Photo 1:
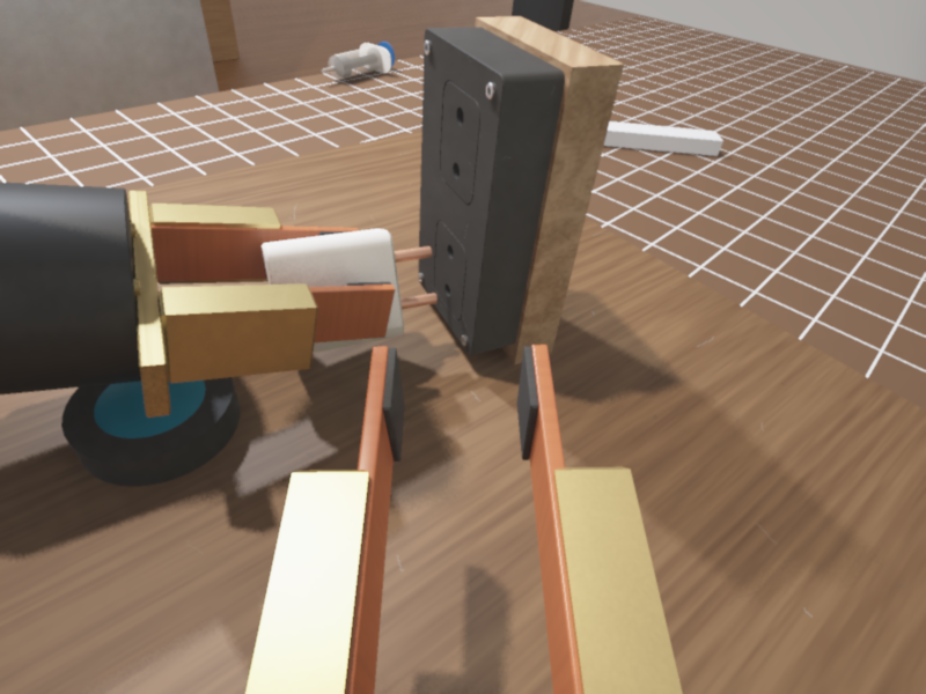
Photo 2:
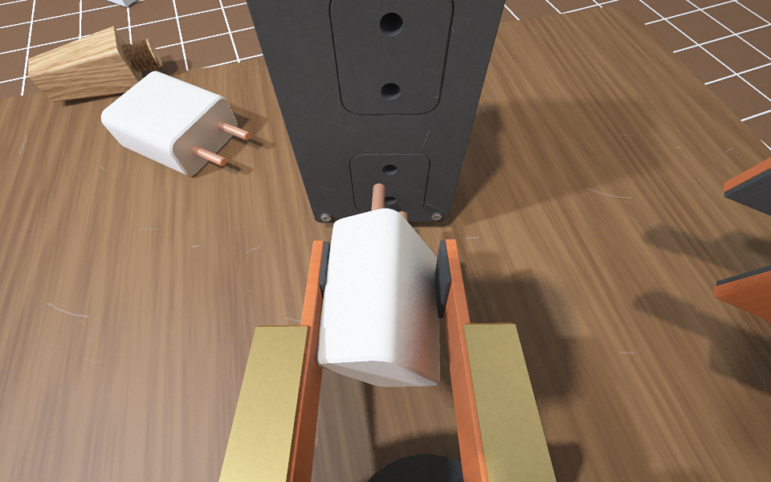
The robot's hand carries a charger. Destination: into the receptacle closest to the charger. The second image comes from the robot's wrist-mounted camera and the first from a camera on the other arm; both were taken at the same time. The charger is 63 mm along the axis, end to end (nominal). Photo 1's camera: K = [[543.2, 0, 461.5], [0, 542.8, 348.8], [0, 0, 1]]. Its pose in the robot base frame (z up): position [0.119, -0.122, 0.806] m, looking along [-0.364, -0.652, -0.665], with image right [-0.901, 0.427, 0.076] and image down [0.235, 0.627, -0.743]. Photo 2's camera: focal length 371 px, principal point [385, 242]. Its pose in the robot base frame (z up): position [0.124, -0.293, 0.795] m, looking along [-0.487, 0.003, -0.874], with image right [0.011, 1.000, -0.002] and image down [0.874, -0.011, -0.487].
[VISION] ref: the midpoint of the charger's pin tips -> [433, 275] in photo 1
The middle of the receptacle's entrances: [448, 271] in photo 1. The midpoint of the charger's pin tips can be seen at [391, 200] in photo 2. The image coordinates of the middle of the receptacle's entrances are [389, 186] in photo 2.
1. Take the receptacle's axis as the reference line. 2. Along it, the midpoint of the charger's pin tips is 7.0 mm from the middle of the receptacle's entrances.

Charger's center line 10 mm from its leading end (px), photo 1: [410, 278]
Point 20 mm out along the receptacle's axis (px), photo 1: [403, 280]
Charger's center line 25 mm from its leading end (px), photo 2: [388, 260]
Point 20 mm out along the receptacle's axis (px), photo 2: [390, 230]
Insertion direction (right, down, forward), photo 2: [-0.01, -0.87, 0.49]
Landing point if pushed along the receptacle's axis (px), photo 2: [391, 185]
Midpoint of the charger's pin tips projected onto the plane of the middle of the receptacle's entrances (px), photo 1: [449, 272]
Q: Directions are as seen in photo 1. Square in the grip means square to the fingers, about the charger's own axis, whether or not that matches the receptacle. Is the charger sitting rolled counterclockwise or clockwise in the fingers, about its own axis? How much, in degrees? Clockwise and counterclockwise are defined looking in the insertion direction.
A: Counterclockwise, 27°
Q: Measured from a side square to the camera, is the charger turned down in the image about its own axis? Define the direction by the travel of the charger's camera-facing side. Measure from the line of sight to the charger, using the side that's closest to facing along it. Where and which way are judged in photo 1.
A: Yes
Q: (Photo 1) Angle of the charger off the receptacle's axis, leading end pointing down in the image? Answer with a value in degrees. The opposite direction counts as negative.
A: 2
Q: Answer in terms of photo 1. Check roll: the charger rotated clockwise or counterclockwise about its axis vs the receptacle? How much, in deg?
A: Counterclockwise, 27°
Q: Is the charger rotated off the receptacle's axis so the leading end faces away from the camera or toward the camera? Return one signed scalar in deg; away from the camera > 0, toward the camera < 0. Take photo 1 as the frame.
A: -3
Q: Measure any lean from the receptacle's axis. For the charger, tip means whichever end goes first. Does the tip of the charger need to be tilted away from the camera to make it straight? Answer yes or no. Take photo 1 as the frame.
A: yes
